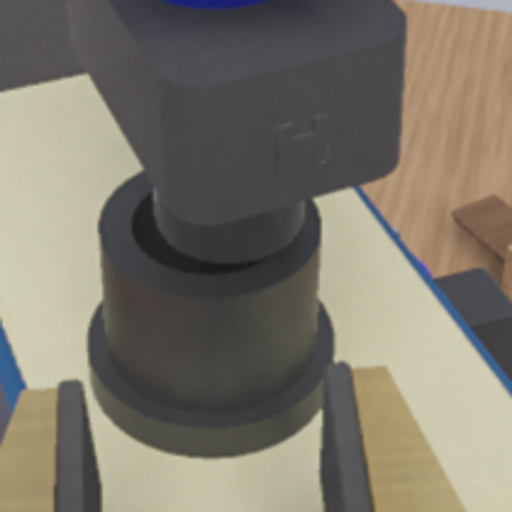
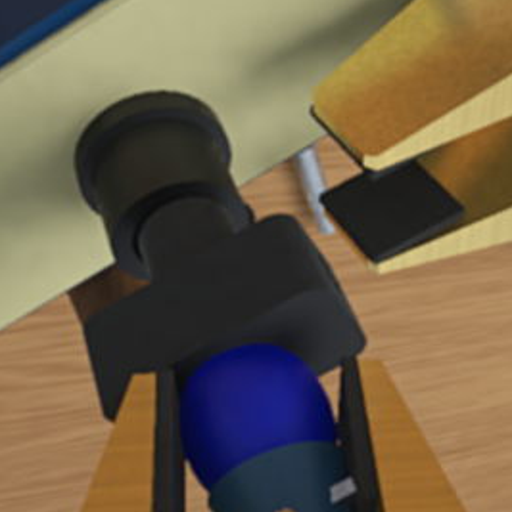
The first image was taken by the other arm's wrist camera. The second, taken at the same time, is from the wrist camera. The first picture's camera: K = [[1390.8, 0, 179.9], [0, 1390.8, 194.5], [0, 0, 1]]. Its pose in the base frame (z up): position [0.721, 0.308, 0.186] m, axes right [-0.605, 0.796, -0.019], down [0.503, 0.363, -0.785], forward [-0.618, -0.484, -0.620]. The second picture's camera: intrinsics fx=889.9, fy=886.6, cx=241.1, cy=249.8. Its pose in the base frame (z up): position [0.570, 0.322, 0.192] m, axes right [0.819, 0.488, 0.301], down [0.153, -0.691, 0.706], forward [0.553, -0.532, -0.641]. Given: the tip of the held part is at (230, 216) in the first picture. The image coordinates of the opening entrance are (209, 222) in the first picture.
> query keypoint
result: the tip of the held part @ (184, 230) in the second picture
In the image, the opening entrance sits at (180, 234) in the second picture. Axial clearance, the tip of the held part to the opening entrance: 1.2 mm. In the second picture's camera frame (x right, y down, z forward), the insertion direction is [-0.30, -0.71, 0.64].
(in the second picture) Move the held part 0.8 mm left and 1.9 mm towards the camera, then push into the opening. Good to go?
No. That move goes the wrong way. Tilt the held part's rear end 2.0° towards the camera, pivoting on its leading end. Shift the held part 0.8 mm left and 1.9 mm away from the camera. Then push it straight in.
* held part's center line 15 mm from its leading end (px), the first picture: (225, 86)
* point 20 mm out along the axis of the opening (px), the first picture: (208, 47)
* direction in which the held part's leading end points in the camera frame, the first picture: [0.05, 0.78, 0.62]
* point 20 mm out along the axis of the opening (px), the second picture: (217, 333)
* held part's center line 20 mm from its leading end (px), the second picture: (222, 333)
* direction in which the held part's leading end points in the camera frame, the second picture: [-0.30, -0.73, 0.61]
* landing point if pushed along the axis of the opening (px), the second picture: (182, 224)
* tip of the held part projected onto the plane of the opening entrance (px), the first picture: (230, 226)
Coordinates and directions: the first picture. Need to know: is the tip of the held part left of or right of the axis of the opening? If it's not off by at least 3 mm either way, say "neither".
neither
